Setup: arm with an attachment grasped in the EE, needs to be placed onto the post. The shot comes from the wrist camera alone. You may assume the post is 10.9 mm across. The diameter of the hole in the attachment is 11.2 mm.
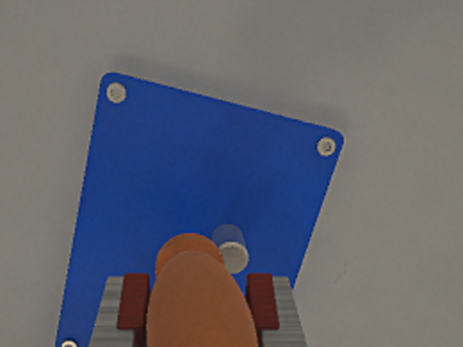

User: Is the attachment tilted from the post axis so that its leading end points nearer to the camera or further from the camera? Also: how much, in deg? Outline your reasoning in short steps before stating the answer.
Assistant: If it were straight, the attachment would be seen about 22° from end-on
It's seen about 17° from end-on
Its tail end leans 22 - 17 = 5° nearer to the camera, so its leading end points further from the camera
Answer: further, 5°

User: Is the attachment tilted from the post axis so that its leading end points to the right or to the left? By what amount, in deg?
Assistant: left, 3°
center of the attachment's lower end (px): (189, 265)
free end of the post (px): (231, 259)
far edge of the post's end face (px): (232, 272)
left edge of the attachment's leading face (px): (156, 269)
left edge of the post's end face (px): (217, 260)
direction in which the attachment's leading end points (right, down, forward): [-0.06, -0.28, 0.96]
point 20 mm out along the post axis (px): (236, 285)
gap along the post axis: 4.6 mm
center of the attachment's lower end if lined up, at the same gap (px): (232, 264)
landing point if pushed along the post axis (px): (189, 260)
